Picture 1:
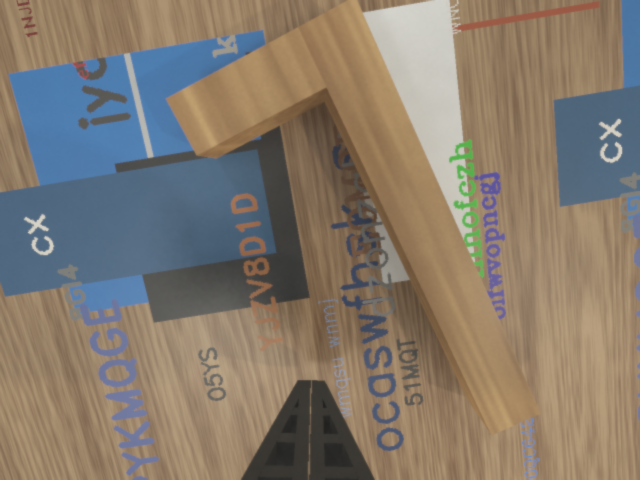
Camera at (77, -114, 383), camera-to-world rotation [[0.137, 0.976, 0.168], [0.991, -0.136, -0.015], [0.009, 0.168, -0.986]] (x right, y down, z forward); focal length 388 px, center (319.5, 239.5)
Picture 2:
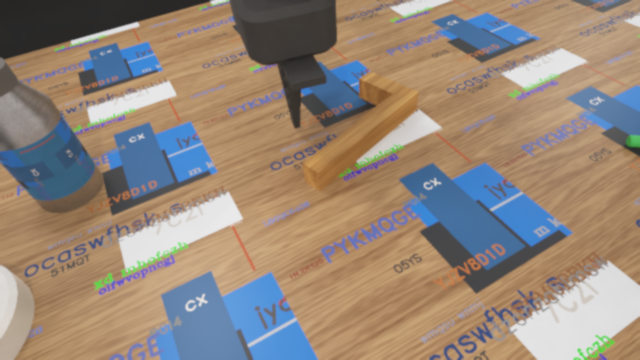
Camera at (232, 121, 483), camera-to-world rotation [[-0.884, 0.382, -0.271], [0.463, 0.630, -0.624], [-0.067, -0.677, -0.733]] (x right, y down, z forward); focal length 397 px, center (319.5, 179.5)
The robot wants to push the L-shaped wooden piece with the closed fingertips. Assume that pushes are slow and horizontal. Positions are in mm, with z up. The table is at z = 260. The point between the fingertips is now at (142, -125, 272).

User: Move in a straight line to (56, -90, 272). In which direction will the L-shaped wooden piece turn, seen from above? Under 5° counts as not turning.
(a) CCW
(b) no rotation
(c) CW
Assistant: c

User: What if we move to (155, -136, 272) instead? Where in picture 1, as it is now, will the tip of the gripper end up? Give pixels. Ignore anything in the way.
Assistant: (282, 431)

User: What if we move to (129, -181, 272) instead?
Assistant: (124, 374)

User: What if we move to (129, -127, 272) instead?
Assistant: (299, 349)
